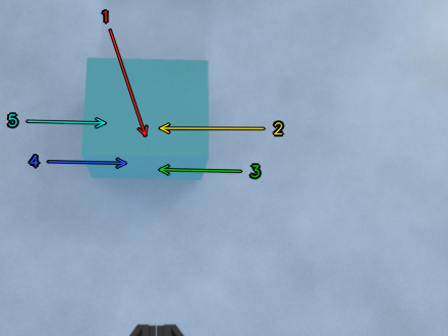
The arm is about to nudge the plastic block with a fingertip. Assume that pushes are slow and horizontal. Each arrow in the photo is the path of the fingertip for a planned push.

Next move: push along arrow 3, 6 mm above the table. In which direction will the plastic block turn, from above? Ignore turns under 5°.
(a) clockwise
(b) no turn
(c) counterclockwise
a
